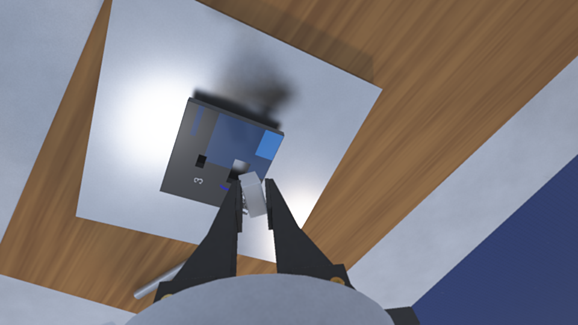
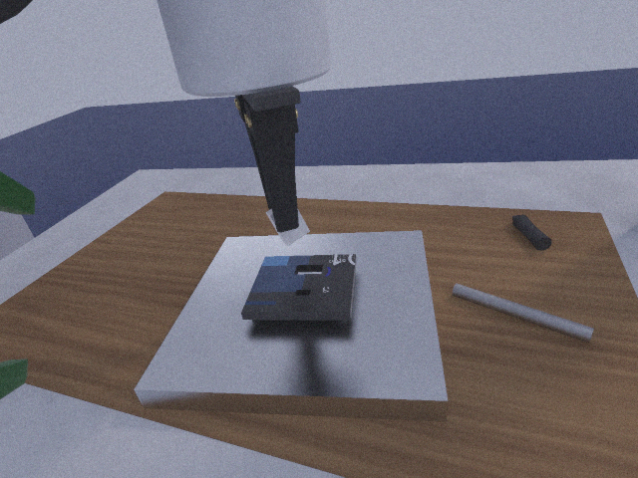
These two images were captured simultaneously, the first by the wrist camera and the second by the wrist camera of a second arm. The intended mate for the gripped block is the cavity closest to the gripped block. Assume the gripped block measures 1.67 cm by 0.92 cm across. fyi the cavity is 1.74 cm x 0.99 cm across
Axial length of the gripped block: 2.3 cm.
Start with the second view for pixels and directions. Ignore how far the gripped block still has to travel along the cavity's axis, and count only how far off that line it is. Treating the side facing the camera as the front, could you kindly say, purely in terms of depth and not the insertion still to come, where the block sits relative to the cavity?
Behind it
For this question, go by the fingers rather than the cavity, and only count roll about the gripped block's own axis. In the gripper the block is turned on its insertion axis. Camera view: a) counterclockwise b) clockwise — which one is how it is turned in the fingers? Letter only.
a
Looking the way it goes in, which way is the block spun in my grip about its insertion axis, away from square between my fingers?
Counterclockwise
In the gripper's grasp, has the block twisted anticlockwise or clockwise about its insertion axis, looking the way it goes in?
Anticlockwise
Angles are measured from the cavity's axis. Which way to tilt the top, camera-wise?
Toward the camera.
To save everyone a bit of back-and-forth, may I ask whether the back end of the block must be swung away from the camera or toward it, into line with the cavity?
Toward
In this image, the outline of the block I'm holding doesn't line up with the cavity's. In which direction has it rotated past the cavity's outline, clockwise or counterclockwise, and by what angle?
Counterclockwise, 34°.
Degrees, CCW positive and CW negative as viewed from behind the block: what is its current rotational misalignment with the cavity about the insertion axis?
34°
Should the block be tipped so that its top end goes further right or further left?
right
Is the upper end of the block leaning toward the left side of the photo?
Yes
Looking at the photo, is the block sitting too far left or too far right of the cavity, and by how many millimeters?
Too far left, 4.3 mm
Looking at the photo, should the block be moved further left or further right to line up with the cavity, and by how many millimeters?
Further right, 4.3 mm
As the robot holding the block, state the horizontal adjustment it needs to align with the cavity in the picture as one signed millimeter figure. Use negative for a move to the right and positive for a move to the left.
-4.3 mm
